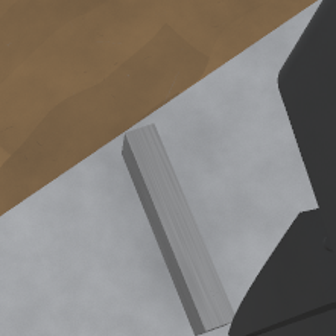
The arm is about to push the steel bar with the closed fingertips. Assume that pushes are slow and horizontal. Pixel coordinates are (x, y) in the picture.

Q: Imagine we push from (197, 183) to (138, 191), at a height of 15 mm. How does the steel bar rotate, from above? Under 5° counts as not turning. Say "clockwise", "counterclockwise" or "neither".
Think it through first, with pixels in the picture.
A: In the picture, it goes mostly left.
The center of mass is at (174, 230).
The push's line passes above the center of mass.
Pushing left, above the center of mass, turns it counterclockwise.
Answer: counterclockwise
